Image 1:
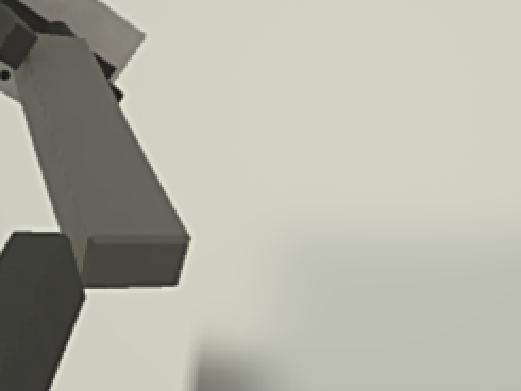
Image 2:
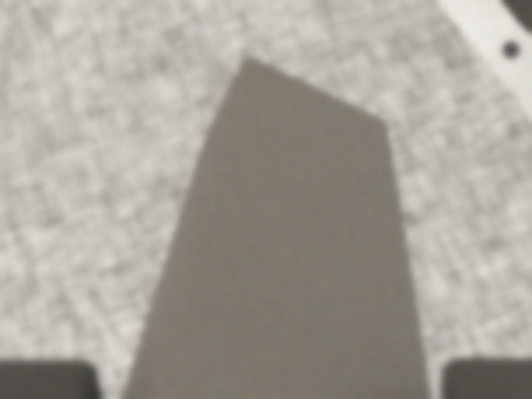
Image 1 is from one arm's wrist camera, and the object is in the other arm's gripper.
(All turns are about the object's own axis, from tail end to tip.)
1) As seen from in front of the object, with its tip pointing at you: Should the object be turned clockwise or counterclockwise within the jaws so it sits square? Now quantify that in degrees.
Clockwise, 27 degrees

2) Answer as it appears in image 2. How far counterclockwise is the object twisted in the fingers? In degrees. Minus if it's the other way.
-27

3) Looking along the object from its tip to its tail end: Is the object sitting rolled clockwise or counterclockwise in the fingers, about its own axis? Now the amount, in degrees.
Counterclockwise, 27 degrees

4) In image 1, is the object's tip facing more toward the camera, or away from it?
Toward

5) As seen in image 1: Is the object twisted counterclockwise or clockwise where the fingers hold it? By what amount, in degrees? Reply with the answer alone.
Counterclockwise, 27 degrees
